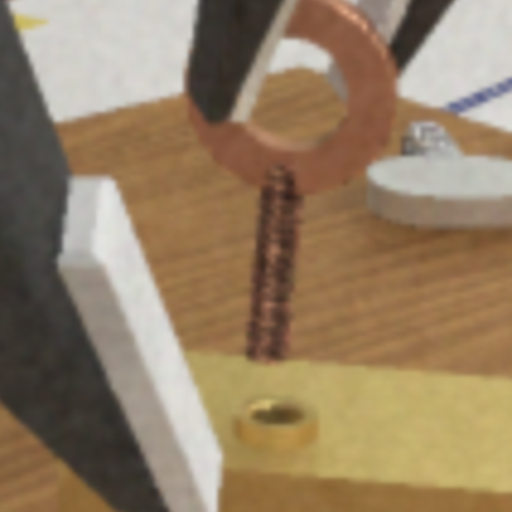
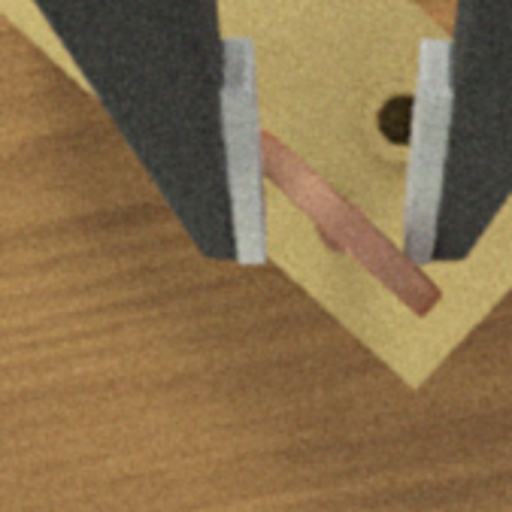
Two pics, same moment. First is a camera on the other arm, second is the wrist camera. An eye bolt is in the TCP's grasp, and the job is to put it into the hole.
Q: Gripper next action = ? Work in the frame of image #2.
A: Swing the eye bolt's tail end 6° toward the bottom of the picture, pivoting on its tip. Move the eye bolt 6.7 mm to the right and 11.6 mm toward the top of the picture. Then push it straight in.
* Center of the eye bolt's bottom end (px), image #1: (266, 355)
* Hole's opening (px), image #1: (277, 412)
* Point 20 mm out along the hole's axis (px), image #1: (281, 232)
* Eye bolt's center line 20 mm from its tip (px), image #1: (282, 187)
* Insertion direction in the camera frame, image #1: [-0.10, 0.89, 0.44]
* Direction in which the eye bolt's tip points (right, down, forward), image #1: [-0.17, 0.85, 0.50]
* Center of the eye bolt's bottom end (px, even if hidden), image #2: (341, 230)
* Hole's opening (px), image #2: (403, 121)
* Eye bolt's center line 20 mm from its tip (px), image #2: (341, 225)
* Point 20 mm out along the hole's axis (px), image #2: (411, 125)
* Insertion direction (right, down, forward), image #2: [0.01, -0.12, 0.99]
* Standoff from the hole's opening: 1.1 mm
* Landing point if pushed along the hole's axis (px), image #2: (341, 229)
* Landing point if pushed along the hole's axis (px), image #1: (266, 364)

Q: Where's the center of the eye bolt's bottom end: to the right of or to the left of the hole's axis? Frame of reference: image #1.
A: Left

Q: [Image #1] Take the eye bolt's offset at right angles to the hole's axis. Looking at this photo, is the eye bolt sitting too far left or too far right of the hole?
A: It's sitting too far left.
